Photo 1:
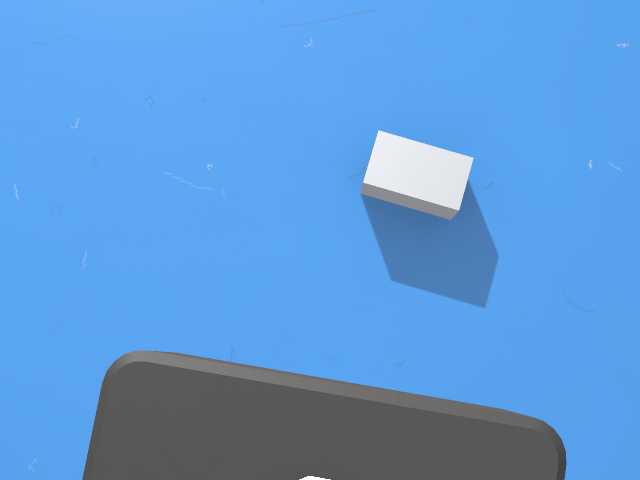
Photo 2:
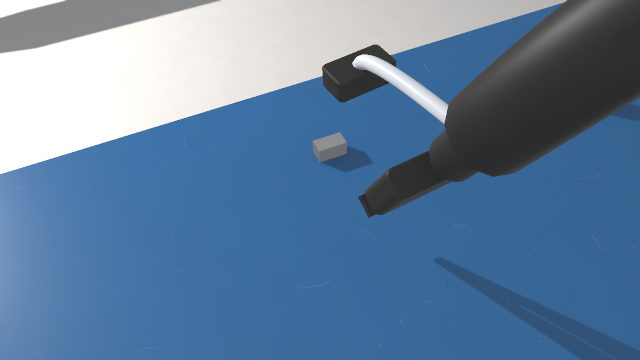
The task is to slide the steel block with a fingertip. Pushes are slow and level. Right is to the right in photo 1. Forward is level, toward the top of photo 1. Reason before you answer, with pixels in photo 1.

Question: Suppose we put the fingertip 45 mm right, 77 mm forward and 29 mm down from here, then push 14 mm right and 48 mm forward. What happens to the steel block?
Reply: Center of mass: (415, 176)
Path: (417, 326) to (452, 201)
Looking along the push, its line passes 17 mm right of the center of mass.
Pushing on the right turns it counterclockwise.
Answer: It slides, and turns counterclockwise by about 15° (seen from above).
